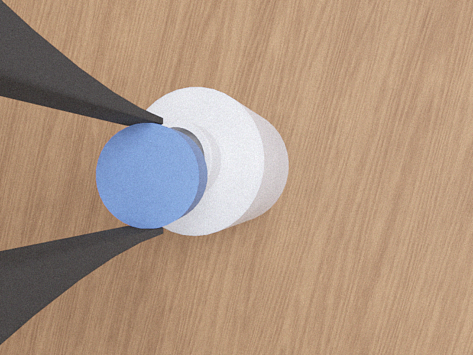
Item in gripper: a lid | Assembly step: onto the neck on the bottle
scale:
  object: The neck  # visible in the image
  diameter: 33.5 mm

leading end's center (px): (161, 174)
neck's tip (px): (174, 159)
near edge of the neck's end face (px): (210, 161)
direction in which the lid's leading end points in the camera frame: [0.09, -0.04, 1.00]
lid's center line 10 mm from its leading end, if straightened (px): (148, 174)
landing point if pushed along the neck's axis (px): (174, 175)

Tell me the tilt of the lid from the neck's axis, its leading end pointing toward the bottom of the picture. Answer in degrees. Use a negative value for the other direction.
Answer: -1

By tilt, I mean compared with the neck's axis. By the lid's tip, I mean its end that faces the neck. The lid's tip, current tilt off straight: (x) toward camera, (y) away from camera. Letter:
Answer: y

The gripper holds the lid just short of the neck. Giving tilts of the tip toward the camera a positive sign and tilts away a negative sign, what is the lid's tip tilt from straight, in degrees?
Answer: -11°
